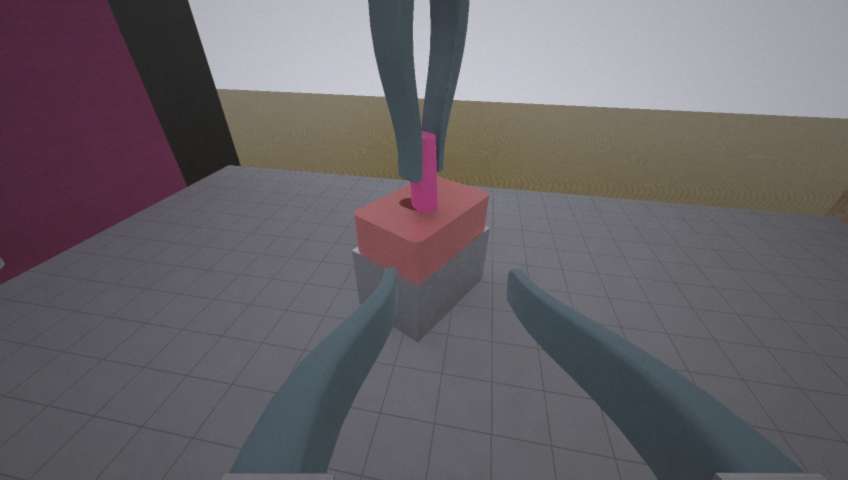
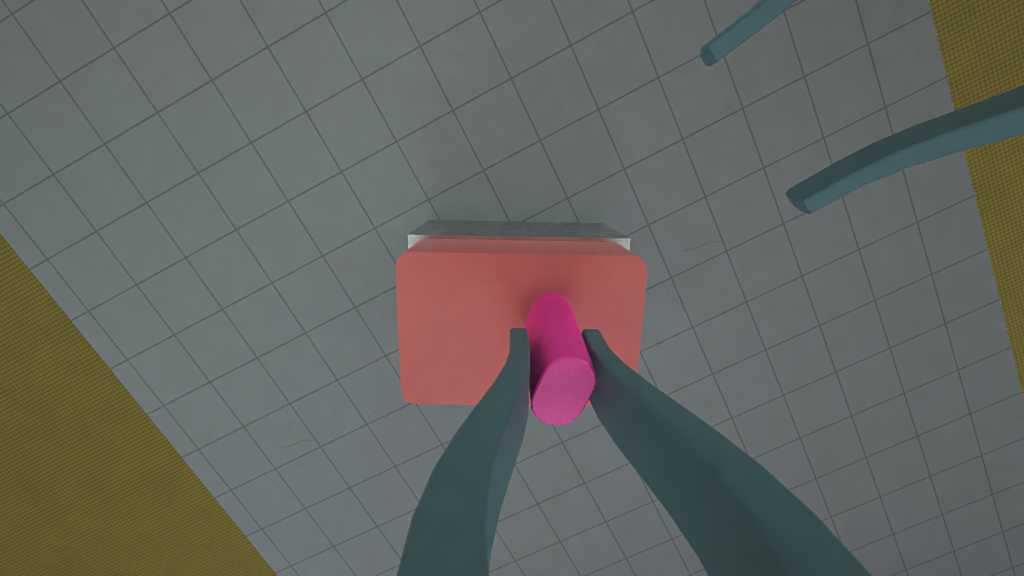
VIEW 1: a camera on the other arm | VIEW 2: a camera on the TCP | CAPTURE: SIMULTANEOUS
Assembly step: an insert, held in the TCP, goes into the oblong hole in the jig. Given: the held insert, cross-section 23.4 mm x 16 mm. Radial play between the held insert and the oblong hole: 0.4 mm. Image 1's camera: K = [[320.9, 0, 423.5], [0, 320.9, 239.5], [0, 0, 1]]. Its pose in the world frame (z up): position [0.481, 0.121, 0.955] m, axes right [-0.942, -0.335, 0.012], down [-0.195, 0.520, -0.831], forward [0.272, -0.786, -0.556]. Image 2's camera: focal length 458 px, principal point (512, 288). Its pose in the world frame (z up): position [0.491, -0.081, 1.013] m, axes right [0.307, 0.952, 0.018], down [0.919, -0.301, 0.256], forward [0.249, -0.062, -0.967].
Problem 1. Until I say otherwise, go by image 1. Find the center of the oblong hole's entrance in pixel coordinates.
(413, 204)
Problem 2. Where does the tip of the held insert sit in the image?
(424, 206)
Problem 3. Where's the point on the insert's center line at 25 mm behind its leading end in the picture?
(422, 174)
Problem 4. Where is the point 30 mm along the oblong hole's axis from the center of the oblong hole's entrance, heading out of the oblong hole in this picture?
(412, 167)
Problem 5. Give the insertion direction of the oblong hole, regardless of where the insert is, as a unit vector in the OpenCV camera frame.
[-0.01, 0.83, 0.56]
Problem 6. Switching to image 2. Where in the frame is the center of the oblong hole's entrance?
(540, 346)
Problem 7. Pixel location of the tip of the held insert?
(547, 318)
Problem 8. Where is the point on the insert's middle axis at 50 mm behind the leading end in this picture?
(562, 387)
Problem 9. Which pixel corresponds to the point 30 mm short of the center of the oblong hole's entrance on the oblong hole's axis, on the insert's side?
(546, 379)
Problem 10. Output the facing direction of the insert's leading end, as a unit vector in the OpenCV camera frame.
[-0.01, -0.34, 0.94]
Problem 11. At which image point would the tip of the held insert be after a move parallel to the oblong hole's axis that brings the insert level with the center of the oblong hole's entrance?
(546, 315)
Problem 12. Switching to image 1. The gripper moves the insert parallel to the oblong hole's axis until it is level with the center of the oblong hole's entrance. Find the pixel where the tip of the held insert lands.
(424, 210)
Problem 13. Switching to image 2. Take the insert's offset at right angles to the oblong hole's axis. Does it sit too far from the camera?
No.
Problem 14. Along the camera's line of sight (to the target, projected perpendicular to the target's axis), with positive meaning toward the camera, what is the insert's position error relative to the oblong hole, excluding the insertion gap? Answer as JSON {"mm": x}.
{"mm": 12}
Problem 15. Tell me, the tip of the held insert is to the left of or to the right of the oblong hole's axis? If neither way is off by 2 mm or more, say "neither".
Right
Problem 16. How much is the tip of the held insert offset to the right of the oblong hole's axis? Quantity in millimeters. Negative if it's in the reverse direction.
6
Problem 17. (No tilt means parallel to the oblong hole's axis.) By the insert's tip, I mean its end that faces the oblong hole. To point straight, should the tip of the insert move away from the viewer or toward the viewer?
away
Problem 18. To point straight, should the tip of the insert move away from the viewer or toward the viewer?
away
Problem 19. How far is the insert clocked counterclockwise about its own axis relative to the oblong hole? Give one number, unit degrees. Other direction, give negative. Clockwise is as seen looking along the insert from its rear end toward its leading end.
-21
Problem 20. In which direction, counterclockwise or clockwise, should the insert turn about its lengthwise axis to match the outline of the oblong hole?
Counterclockwise
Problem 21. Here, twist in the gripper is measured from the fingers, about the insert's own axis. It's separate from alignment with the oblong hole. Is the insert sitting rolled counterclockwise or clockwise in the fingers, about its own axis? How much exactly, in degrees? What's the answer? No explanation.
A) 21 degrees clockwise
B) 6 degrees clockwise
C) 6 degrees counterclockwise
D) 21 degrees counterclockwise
A
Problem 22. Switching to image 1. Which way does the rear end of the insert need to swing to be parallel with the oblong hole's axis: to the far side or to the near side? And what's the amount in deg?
Near side, 3 degrees
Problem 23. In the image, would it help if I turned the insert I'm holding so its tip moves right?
No
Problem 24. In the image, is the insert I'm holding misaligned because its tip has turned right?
Yes
